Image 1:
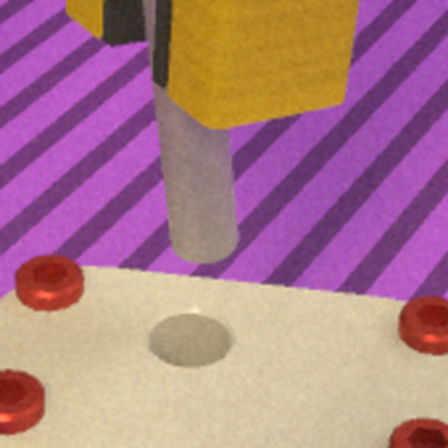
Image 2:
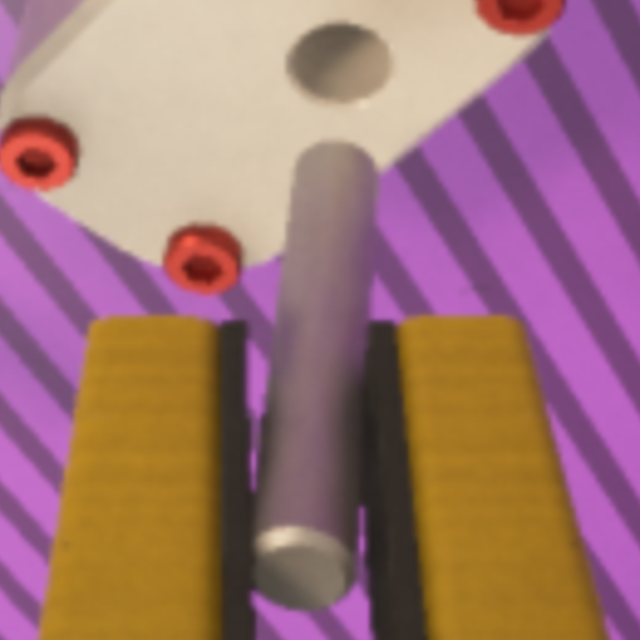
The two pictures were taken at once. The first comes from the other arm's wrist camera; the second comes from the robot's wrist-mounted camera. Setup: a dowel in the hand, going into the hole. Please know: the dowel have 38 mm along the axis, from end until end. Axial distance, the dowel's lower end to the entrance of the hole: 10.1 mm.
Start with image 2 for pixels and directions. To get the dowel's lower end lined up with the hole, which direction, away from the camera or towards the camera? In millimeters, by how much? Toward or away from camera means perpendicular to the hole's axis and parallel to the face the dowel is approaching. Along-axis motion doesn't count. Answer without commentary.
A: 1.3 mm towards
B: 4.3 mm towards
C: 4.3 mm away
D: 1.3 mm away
A

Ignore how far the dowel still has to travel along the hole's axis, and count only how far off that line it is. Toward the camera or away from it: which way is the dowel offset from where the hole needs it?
Away

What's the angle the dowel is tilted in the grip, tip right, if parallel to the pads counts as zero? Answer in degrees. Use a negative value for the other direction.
7

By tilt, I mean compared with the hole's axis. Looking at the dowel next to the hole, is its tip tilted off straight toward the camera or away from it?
Its tip is tilted off away from the camera.

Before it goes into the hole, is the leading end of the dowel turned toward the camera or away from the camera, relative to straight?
away
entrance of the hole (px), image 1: (189, 336)
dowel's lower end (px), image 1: (205, 245)
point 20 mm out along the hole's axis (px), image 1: (195, 157)
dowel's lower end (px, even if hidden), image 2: (336, 171)
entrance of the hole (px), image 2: (341, 66)
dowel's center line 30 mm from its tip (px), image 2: (308, 473)
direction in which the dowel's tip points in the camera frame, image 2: [0.12, -0.46, 0.88]
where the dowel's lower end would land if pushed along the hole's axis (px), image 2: (340, 80)
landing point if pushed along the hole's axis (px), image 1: (202, 332)

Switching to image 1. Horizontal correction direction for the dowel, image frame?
left

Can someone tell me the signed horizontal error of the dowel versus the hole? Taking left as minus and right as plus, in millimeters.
+1.1 mm
